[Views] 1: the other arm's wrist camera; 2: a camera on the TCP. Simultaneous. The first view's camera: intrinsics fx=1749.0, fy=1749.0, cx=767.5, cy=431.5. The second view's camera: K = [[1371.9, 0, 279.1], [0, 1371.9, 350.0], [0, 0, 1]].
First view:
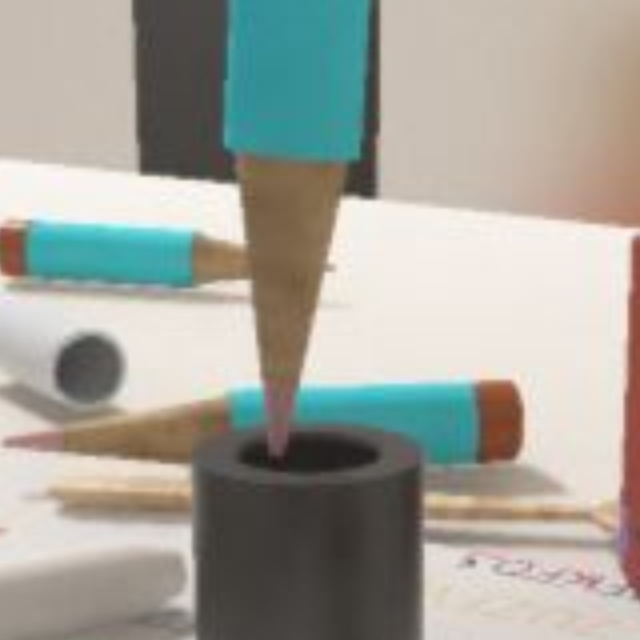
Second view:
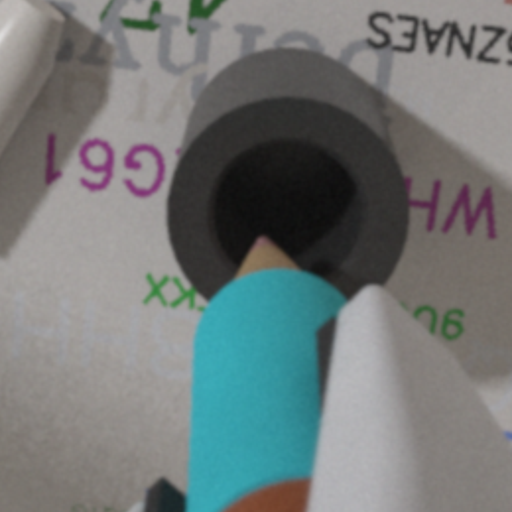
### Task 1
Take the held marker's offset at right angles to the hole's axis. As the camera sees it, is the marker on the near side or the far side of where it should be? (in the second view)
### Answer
the far side
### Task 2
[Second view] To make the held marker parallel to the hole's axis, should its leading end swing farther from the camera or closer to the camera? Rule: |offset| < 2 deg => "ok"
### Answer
Closer
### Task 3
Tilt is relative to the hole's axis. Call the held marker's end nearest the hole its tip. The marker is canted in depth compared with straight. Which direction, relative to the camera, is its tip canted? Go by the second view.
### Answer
Away from the camera
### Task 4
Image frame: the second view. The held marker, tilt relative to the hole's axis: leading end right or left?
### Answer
Left
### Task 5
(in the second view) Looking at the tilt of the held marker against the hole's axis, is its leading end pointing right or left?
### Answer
Left
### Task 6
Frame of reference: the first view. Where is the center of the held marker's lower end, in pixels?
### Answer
(276, 453)
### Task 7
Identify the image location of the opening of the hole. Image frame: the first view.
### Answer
(309, 451)
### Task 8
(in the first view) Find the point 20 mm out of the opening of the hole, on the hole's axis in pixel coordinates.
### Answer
(308, 304)
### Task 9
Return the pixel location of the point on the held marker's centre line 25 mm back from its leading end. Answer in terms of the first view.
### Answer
(286, 267)
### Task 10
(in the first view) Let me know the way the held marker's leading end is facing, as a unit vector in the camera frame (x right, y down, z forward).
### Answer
[-0.12, 0.97, 0.23]
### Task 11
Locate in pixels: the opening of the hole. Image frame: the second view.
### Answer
(287, 217)
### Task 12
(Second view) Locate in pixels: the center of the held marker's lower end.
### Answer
(263, 243)
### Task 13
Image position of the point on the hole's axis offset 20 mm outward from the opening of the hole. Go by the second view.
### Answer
(288, 269)
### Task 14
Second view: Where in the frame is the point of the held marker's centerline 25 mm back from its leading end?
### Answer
(271, 304)
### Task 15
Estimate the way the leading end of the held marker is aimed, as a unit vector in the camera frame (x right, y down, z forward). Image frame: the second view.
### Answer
[-0.05, -0.34, 0.94]
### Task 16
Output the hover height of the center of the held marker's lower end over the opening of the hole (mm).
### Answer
0
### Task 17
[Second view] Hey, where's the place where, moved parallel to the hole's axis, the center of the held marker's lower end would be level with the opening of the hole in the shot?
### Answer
(263, 243)
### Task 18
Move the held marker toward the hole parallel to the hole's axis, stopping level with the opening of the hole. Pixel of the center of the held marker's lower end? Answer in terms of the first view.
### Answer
(276, 454)
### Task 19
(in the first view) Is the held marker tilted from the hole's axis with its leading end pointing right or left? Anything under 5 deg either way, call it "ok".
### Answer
ok
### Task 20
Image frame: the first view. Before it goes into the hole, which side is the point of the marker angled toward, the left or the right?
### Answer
It's angled toward the left.
